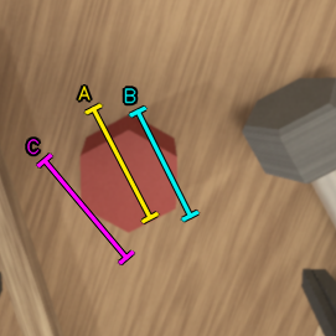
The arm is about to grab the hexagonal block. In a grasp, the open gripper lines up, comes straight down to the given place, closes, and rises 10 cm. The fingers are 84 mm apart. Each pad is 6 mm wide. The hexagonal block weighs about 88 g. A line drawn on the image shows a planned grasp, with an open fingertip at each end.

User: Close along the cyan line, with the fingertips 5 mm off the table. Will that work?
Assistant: No.
